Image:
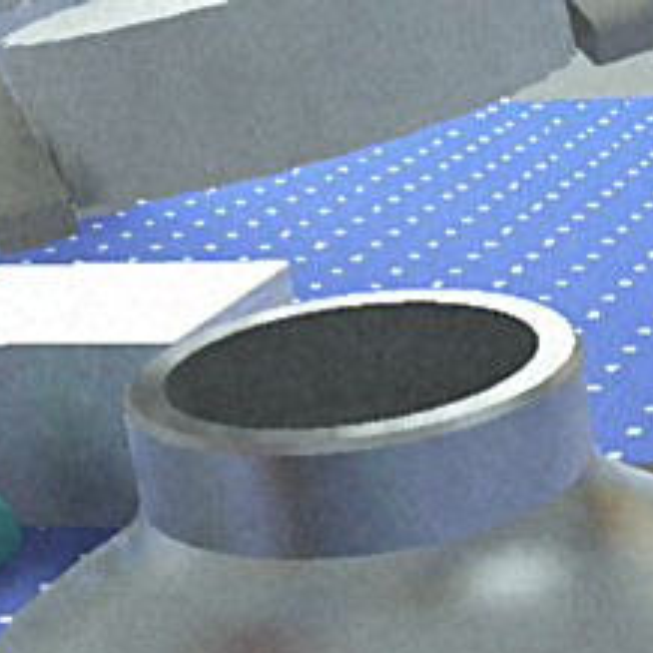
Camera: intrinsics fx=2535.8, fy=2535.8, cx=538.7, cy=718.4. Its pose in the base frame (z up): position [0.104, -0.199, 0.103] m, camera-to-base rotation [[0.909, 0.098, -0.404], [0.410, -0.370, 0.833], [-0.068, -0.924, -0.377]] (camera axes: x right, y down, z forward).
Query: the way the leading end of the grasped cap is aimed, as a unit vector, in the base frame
[0.17, 0.08, -0.98]

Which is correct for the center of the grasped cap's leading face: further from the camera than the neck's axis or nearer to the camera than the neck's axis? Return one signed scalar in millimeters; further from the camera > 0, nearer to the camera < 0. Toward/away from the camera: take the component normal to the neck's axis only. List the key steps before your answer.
Leading end at (313, 122), neck at (351, 360)
Gap along the axis ≈ 20.7 mm
Pushed straight on, it lands at (346, 352)
Its miss has a component of 9.5 px further from the camera
Scale that way ≈ 3.54 px/mm
Offset = 9.5 / 3.54 = 2.7 mm
Answer: 2.7

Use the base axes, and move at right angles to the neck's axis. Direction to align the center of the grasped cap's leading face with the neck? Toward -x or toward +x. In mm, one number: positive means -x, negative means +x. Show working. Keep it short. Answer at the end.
Move to the right ≈ 0.4 mm, along [0.86, 0.50, 0.05]
Move further from the camera ≈ -2.7 mm, along [-0.51, 0.86, 0.08]
x: 0.4 × 0.86 + -2.7 × -0.51 = 1.7 mm
Answer: -1.7

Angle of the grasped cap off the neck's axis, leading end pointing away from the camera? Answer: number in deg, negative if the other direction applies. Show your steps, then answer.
If it were straight, the grasped cap would be seen about 77° from end-on
It's seen about 82° from end-on
Its back end leans 82 - 77 = 5° further from the camera, so its leading end points nearer to the camera
Answer: -5

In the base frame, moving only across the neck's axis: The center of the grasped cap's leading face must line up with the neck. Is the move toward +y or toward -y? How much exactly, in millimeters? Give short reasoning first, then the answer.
Move to the right ≈ 0.4 mm, along [0.86, 0.50, 0.05]
Move further from the camera ≈ -2.7 mm, along [-0.51, 0.86, 0.08]
y: 0.4 × 0.5 + -2.7 × 0.86 = -2.1 mm
Answer: 2.1 mm -y

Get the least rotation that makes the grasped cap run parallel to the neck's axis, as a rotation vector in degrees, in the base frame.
[1, 10, 1]

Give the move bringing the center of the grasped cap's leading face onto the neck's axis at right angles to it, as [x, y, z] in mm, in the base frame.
[1.7, -2.1, -0.2]
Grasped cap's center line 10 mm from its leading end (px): (279, 5)
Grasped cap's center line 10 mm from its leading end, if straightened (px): (295, 3)
